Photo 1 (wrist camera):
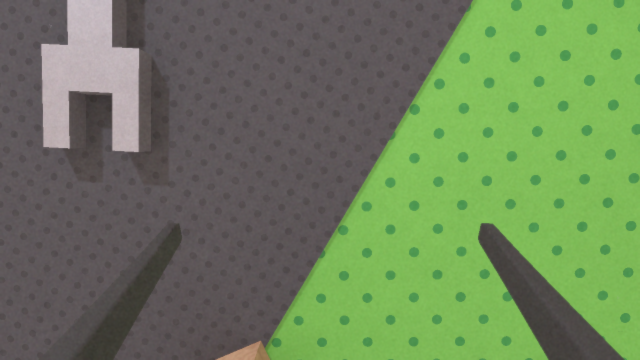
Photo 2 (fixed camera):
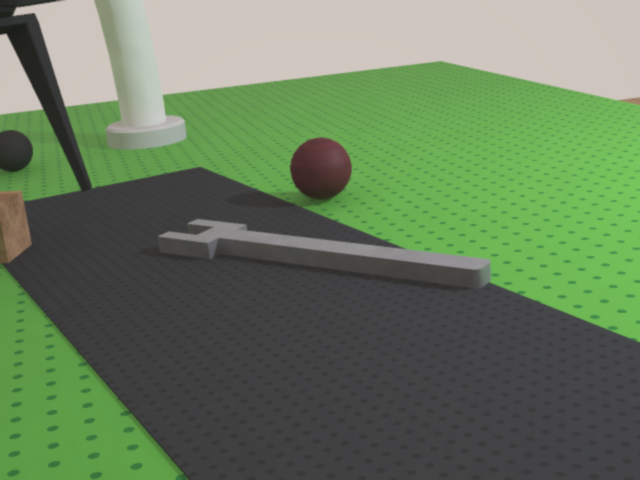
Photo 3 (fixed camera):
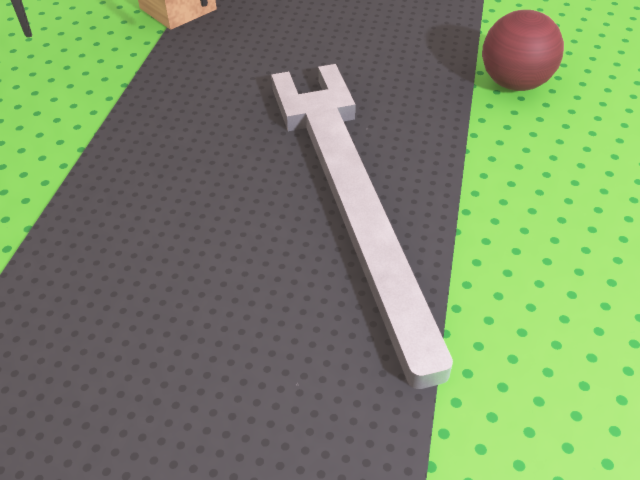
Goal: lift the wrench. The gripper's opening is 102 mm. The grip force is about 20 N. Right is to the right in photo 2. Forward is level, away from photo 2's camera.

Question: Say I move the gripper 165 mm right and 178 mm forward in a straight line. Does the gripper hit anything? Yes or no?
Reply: No
